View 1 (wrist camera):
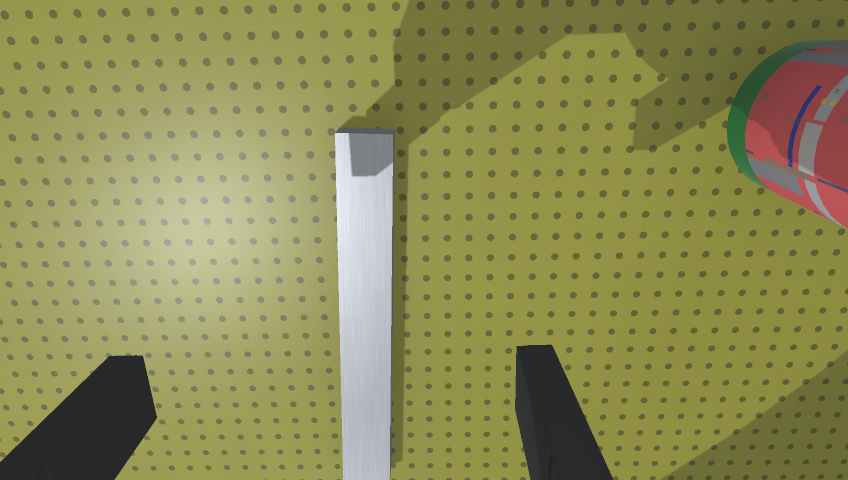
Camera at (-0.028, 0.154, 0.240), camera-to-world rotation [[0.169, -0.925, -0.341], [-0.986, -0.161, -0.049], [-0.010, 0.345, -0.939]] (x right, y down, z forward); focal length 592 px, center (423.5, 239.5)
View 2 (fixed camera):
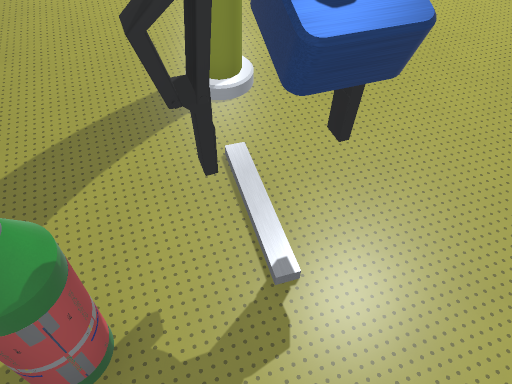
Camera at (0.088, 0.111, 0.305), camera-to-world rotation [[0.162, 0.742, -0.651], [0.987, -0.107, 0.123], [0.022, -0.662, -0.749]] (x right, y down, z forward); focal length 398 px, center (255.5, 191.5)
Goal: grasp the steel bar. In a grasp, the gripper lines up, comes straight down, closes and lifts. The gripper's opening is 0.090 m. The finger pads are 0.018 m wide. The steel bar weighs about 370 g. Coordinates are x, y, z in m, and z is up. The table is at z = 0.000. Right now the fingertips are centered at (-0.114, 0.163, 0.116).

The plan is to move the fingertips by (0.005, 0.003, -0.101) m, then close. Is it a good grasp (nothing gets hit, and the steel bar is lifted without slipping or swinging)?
No.

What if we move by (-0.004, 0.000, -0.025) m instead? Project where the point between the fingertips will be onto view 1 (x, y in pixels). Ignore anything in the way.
(343, 345)

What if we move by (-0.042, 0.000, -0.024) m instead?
(328, 454)

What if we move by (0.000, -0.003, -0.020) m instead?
(354, 343)

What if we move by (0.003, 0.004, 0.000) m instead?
(319, 369)

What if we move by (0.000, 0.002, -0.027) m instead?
(341, 328)

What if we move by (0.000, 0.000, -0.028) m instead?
(347, 326)

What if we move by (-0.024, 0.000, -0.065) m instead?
(352, 335)

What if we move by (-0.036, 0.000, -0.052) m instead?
(343, 385)
